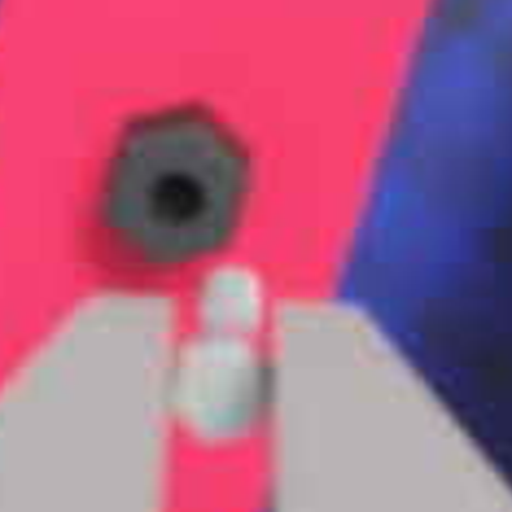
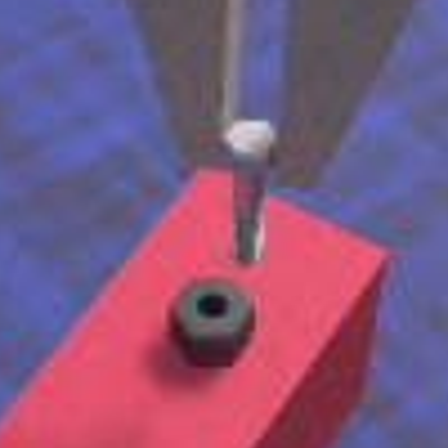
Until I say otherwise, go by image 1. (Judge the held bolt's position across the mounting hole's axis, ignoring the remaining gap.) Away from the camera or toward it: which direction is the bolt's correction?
Toward the camera.
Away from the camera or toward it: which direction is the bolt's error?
Away from the camera.
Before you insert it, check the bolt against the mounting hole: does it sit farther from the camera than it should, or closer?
Farther
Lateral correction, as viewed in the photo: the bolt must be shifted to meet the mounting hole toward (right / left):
Left
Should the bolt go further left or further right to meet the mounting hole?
left
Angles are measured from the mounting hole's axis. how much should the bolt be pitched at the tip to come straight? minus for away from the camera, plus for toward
+3°
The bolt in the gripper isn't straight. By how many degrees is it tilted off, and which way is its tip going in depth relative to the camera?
3°, tip away from the camera
